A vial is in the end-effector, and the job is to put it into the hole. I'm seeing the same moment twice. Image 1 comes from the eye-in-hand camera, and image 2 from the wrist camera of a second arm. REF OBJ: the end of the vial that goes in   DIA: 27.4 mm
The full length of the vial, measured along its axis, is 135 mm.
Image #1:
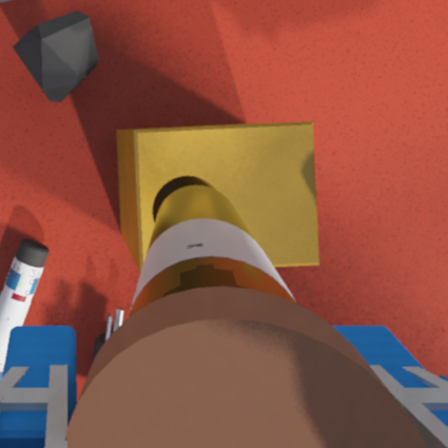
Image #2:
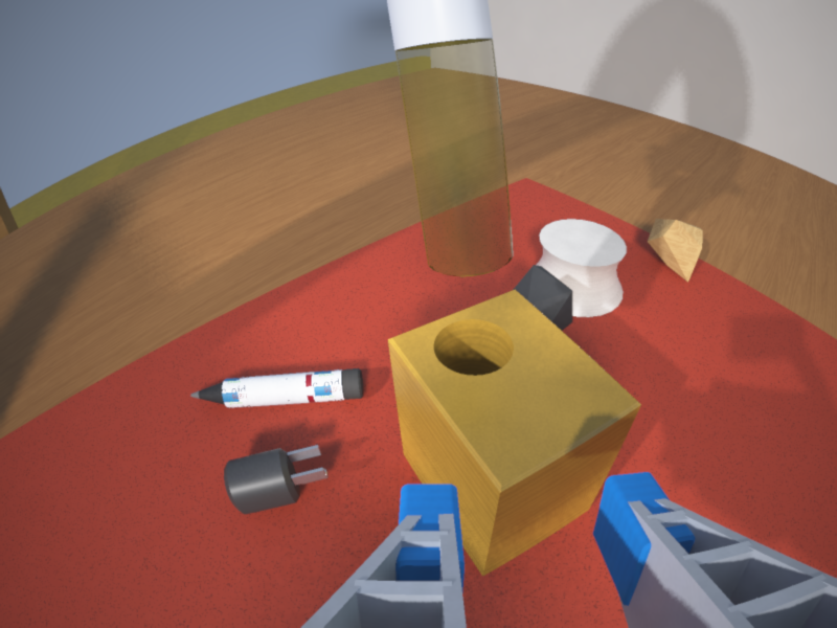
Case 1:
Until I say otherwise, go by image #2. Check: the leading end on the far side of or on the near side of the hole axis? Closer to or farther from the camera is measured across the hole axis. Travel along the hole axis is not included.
Far side
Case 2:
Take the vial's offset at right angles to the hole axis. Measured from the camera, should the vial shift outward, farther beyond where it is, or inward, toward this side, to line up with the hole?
Inward
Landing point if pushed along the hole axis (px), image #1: x=176, y=209
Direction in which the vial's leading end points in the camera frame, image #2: [0.14, 0.86, 0.50]
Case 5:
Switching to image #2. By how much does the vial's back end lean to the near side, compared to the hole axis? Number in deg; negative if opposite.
-10.2
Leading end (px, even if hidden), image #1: x=197, y=225
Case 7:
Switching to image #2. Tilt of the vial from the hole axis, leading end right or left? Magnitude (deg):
Right, 6.6°
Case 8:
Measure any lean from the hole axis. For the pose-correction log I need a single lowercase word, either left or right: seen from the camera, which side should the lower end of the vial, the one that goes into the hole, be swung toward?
left
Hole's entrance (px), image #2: x=473, y=345
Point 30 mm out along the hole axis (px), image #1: x=207, y=224
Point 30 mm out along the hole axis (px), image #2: x=476, y=277
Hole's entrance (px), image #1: x=187, y=211
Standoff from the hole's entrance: 34.0 mm
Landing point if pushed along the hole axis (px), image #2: x=468, y=337
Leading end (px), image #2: x=470, y=259
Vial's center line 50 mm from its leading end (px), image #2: x=451, y=101
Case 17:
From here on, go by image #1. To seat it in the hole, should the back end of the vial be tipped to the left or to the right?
right
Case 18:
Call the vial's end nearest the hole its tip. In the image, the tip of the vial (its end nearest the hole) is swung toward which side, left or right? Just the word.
right
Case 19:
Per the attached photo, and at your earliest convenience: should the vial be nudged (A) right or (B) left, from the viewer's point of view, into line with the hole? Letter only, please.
A
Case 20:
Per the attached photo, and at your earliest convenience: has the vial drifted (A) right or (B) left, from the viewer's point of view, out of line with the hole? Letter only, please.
B
